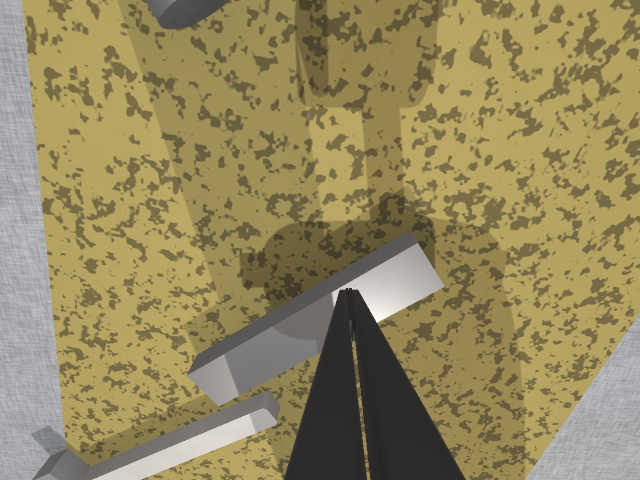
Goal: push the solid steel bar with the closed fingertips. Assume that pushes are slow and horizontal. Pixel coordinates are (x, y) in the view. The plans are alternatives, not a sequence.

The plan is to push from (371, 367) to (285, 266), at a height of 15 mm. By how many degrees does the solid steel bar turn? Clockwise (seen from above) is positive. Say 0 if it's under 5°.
-41

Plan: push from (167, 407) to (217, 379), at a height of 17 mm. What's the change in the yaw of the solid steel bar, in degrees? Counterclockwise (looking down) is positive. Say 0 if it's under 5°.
0

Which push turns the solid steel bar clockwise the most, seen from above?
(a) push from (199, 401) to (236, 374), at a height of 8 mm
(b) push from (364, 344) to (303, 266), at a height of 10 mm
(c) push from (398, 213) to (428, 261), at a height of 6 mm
(c)

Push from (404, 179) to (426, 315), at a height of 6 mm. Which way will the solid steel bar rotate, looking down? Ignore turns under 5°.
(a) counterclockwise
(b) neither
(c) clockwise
c

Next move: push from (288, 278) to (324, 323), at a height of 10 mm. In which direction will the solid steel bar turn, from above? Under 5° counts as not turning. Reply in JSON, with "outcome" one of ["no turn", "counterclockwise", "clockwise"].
{"outcome": "clockwise"}

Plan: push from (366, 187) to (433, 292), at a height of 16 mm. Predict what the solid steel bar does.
It slides, and turns clockwise by about 20° (seen from above).

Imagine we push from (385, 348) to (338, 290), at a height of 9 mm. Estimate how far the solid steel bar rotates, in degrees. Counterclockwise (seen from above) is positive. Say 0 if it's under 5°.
20
